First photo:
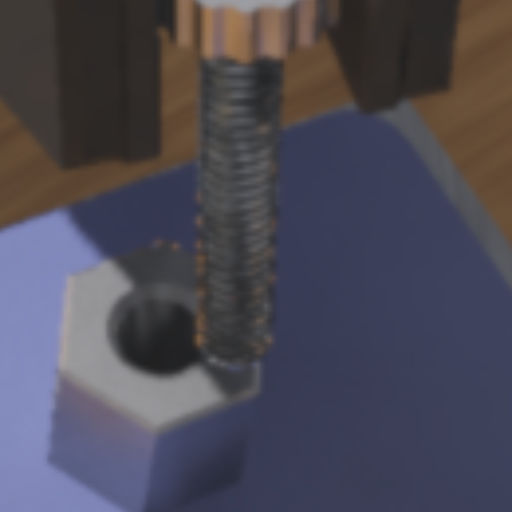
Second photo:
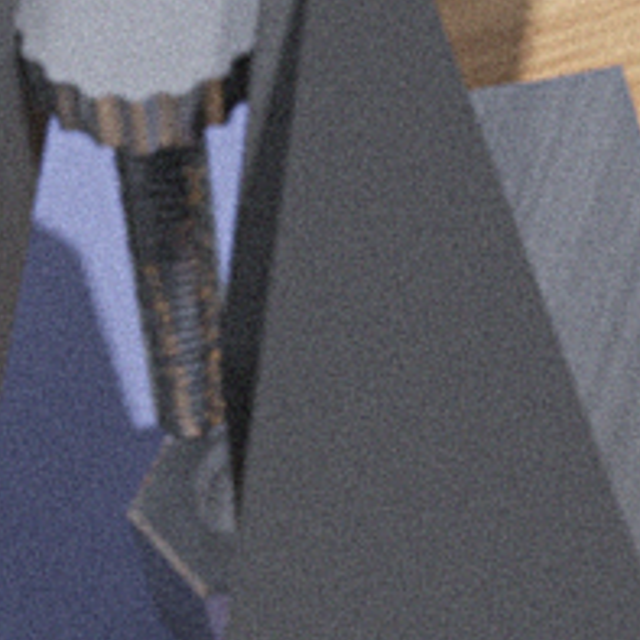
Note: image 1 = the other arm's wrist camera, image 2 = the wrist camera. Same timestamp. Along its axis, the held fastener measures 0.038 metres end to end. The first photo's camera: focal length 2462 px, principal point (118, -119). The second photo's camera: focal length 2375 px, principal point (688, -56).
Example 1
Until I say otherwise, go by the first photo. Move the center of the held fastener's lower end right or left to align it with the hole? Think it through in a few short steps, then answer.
Tip at (234, 338), hole at (162, 330)
Gap along the axis ≈ 3.1 mm
Pushed straight in, it lands at (229, 364)
Its miss has a component of 71.7 px right
Scale that way ≈ 15.16 px/mm
Offset = 71.7 / 15.16 = 4.7 mm
So: Left
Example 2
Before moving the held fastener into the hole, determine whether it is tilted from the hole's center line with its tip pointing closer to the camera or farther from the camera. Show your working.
Tip at (234, 338)
30 mm back along its center line: (242, 25)
If it were straight, that would be at (294, 46)
The difference has a component of 13.2 px farther from the camera
At about 13.6 px/mm, that's 13.2 / 13.6 = 1.0 mm
Its rear end leans asin(1.0 / 30) = 2° that way, so its tip points closer to the camera
So: Closer
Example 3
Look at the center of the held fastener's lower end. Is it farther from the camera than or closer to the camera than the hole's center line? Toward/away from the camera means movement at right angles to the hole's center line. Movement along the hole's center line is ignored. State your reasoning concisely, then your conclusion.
The first photo: tip at (234, 338), hole at (162, 330)
The second photo: tip at (194, 407), hole at (257, 483)
Let g be the gap along the axis, d the offset away from the first photo's camera, and s the offset to the right in the first photo
s ≈ 4.7 mm
In the first photo it looks 0.3 mm out along the axis: 0.55 g + 0.84 d - 0.02 s = 0.3
In the second photo it looks 5.2 mm out along the axis: 0.56 g - 0.63 d + 0.54 s = 5.2
Solving: g = 3.0 mm, d = -1.5 mm
So: Closer
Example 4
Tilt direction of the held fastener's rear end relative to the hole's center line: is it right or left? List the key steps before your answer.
Tip at (234, 338)
30 mm back along its center line: (242, 25)
If it were straight, that would be at (294, 46)
The difference has a component of 55.8 px left
At about 17.83 px/mm, that's 55.8 / 17.83 = 3.1 mm
Its rear end leans asin(3.1 / 30) = 6° that way, so its tip points right
So: Left
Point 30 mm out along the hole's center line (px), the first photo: (210, 45)
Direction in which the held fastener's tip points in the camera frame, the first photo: [0.02, 0.72, 0.70]
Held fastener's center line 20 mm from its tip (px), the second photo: (169, 213)
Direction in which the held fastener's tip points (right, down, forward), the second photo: [-0.09, 0.66, 0.75]
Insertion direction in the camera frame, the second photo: [-0.01, 0.71, 0.70]
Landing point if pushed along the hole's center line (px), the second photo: (201, 437)
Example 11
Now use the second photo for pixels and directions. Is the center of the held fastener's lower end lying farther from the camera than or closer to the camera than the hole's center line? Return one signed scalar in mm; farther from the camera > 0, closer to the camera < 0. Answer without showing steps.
4.3
